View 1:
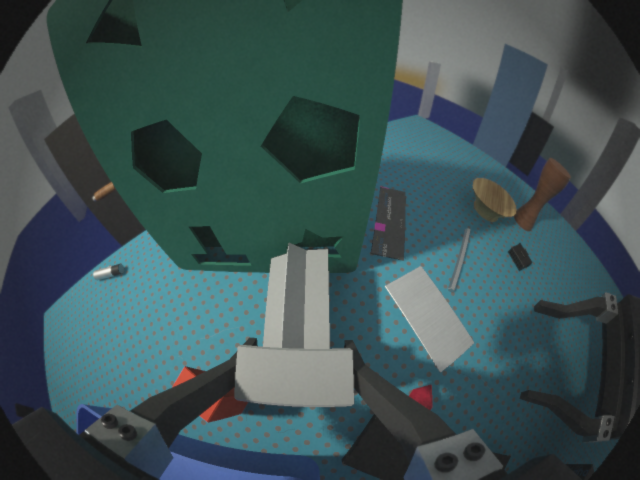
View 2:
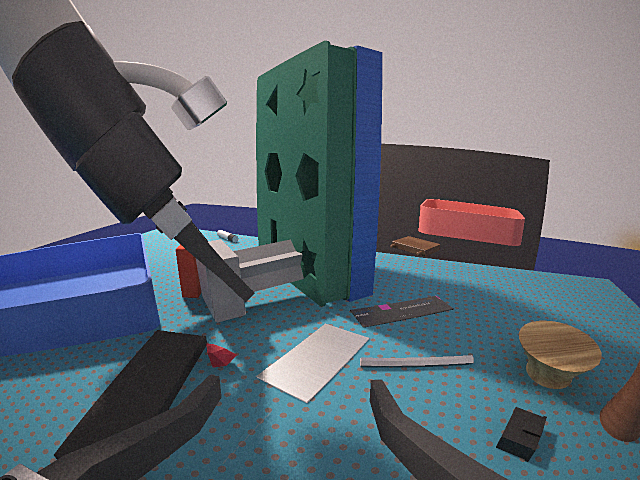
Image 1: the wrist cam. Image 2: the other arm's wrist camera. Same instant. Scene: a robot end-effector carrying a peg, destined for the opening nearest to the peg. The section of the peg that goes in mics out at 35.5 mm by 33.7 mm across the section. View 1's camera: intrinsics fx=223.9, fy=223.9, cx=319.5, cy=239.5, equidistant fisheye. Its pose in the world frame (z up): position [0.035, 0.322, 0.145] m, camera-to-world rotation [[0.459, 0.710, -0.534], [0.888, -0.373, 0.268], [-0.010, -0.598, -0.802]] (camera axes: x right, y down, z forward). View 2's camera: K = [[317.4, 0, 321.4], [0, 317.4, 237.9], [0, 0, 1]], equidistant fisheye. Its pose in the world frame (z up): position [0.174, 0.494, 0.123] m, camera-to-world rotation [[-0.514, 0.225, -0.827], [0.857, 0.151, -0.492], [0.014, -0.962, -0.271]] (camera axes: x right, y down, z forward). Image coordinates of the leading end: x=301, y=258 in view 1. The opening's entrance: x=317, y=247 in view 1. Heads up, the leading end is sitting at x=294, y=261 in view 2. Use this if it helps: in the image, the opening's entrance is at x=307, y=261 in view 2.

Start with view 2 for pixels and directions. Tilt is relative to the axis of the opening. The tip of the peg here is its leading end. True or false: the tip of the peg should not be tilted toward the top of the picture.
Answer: True

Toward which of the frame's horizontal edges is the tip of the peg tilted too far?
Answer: Toward the top edge

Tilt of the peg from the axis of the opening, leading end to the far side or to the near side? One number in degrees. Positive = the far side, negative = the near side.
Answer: -1

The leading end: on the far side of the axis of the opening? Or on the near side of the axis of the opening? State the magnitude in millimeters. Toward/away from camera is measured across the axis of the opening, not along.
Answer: Far side, 8.9 mm
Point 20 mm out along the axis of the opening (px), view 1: x=316, y=277
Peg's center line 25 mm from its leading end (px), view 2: x=267, y=267
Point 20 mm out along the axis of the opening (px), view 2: x=285, y=265
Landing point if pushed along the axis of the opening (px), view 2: x=301, y=259
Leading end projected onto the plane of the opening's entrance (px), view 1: x=302, y=249
